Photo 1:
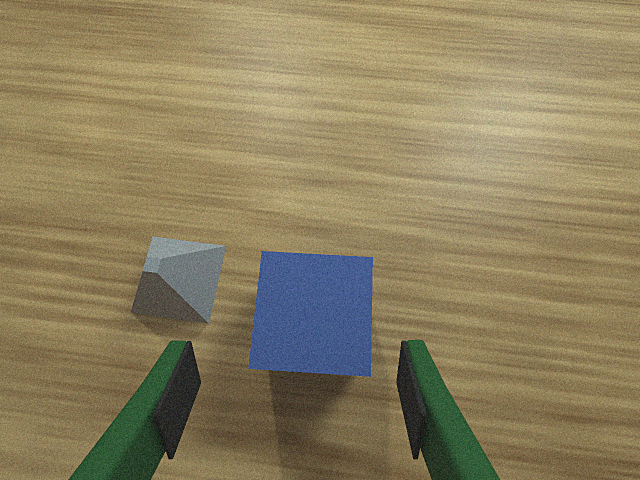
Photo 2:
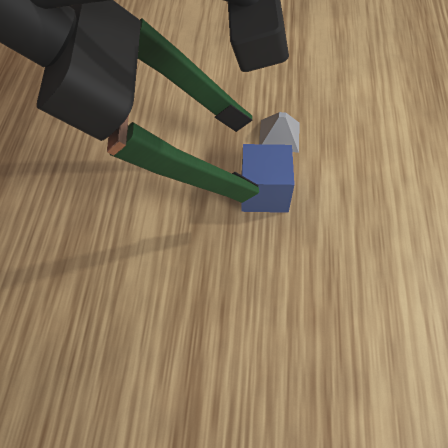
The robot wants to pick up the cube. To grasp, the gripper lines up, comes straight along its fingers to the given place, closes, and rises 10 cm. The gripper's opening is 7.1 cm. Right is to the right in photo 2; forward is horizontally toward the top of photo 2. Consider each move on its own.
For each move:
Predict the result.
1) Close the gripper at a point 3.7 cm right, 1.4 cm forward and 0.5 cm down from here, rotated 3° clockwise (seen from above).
A finger hits the cube on the way in.
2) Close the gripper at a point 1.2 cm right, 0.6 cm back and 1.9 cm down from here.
It's held firmly, and lifts cleanly.
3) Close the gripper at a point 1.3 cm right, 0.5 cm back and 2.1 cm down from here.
It's held firmly, and lifts cleanly.
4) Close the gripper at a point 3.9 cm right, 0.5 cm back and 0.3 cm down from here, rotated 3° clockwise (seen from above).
It's held firmly, and lifts cleanly.
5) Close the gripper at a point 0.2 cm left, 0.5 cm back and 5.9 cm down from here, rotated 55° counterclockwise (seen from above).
A finger hits the table on the way in.
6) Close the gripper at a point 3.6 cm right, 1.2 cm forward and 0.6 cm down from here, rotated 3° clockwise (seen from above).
A finger hits the cube on the way in.
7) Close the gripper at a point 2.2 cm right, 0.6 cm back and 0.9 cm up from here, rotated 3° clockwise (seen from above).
The fingers miss it, and close on air.
